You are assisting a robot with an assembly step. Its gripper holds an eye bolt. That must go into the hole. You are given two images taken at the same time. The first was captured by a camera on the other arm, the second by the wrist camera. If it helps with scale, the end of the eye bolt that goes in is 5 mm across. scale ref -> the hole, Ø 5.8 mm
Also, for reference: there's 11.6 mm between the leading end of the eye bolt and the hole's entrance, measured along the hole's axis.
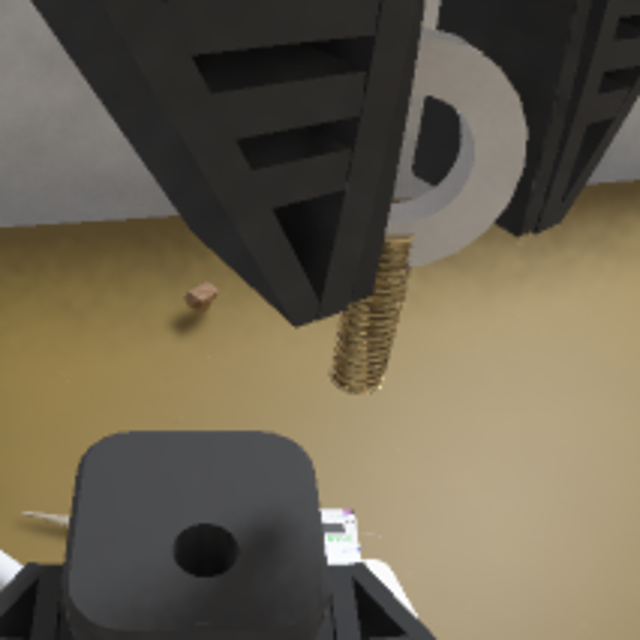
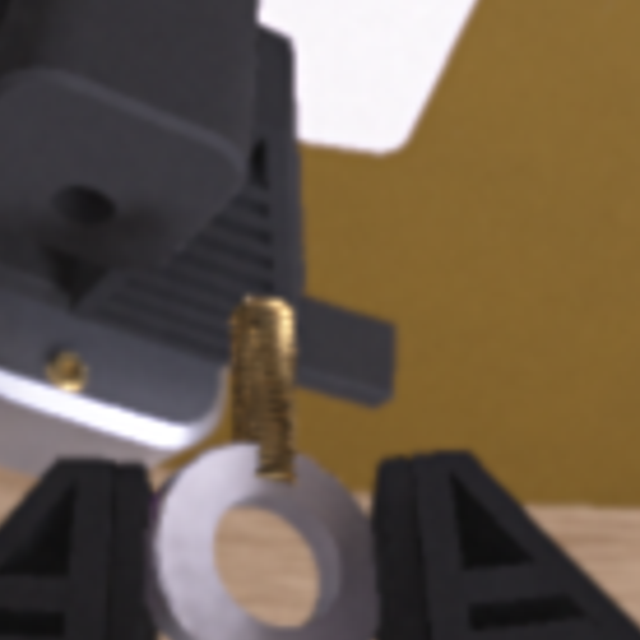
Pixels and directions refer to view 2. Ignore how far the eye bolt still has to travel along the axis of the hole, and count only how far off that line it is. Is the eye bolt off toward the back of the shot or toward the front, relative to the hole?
Toward the front

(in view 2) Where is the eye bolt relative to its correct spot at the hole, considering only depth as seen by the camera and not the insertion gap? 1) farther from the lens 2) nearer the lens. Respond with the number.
2

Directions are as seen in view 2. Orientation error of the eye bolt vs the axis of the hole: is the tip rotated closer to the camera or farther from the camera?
farther

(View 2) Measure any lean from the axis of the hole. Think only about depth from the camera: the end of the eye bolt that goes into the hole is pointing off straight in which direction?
Away from the camera

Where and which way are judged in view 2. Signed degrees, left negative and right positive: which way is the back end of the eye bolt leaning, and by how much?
+4°

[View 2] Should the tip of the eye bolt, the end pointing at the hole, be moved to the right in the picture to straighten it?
Yes

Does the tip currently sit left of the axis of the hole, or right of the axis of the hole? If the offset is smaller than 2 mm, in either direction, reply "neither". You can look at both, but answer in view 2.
right

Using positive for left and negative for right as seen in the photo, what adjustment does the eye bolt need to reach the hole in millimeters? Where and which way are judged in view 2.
+15.9 mm

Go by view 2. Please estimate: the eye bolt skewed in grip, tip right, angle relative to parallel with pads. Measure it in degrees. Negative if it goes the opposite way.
0
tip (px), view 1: (355, 377)
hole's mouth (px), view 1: (205, 550)
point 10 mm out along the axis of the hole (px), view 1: (206, 485)
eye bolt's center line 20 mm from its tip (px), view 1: (399, 172)
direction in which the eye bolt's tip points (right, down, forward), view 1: [-0.05, 0.89, 0.46]
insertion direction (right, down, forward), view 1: [0.00, 0.86, 0.51]
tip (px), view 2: (261, 313)
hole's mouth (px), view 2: (83, 205)
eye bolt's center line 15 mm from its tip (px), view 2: (265, 482)
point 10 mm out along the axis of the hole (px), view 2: (65, 299)
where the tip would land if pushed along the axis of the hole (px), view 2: (268, 200)
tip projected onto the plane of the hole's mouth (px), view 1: (338, 458)

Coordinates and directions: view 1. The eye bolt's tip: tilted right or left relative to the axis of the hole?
left

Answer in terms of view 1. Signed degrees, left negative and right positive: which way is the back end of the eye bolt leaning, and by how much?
+2°
